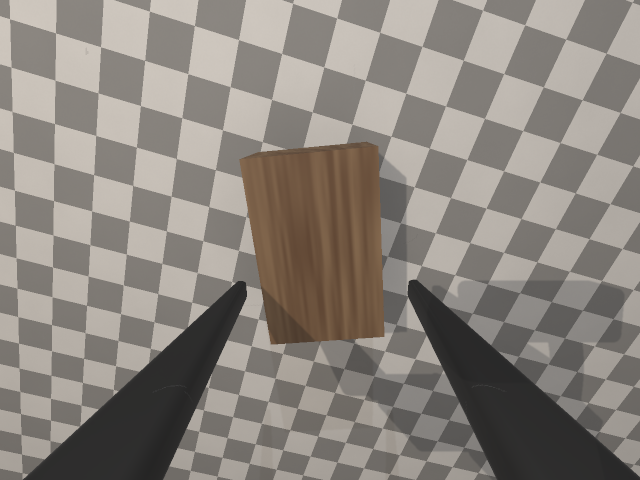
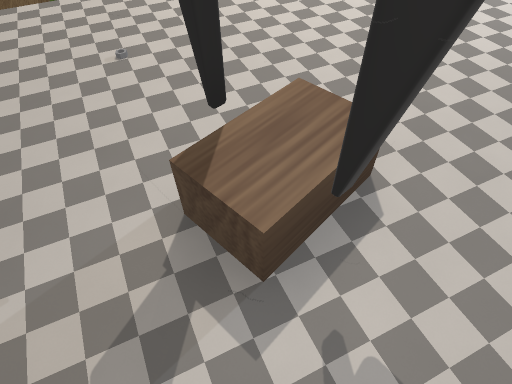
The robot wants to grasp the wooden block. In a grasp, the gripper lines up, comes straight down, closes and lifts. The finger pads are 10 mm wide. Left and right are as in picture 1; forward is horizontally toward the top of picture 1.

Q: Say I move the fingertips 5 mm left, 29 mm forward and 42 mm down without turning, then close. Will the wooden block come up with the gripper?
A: Yes

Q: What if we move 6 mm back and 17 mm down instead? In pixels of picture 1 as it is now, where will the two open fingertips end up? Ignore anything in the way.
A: [254, 284] and [399, 283]

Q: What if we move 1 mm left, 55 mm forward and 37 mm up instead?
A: [204, 194] and [446, 191]
